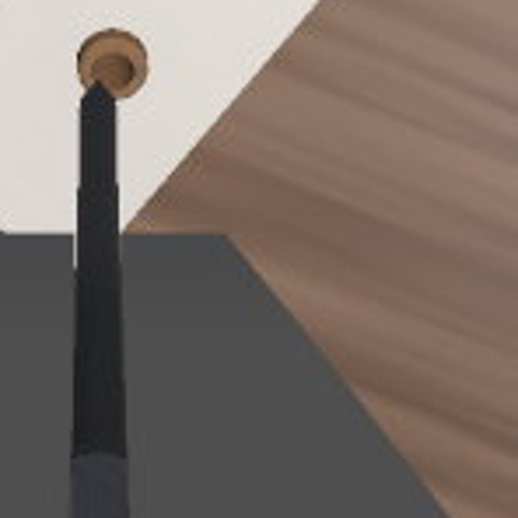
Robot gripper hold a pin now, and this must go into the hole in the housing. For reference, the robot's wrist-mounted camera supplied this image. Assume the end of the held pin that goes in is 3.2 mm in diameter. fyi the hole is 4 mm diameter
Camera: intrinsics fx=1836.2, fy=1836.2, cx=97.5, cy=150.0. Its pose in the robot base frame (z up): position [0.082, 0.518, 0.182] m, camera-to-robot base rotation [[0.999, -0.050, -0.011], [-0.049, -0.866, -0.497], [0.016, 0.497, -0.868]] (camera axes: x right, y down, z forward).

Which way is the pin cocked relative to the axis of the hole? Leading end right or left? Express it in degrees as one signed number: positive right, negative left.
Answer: 1
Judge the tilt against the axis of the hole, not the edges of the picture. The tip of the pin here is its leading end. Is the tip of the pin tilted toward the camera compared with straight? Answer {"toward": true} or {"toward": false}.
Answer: {"toward": false}
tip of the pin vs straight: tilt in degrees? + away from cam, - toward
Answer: +4°
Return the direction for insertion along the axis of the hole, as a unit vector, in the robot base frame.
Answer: [0.00, 0.00, -1.00]
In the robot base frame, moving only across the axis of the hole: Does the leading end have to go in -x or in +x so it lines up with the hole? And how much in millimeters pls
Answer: +x, 1.4 mm
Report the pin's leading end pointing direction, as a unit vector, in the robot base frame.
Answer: [0.01, -0.07, -1.00]
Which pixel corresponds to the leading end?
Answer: x=98, y=82
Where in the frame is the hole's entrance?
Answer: x=112, y=71
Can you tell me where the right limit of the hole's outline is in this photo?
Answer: x=134, y=70
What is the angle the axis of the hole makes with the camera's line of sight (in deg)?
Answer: 27 deg
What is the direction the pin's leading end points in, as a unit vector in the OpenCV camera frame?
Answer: [0.00, -0.44, 0.90]
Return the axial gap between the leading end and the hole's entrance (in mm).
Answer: 2.2 mm
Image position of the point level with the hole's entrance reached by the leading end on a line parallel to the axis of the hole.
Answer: x=97, y=71
